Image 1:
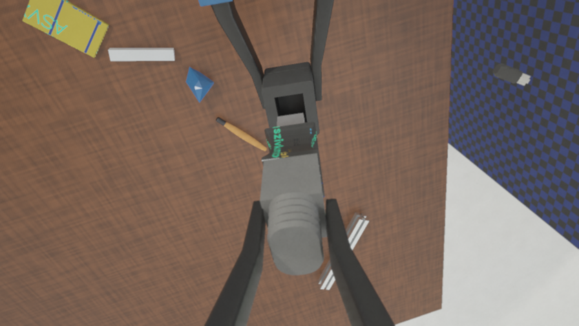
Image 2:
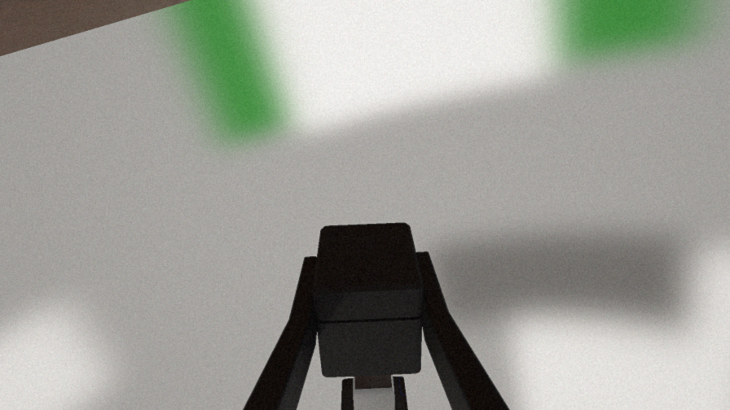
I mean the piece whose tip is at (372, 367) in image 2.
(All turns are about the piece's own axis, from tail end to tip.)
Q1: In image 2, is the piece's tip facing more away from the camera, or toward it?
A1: Toward
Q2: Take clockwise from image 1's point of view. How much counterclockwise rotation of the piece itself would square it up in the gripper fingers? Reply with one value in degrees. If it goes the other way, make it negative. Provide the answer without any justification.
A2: -7.5
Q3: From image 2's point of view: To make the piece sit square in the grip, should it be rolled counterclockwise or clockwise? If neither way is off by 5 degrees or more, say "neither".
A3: Counterclockwise
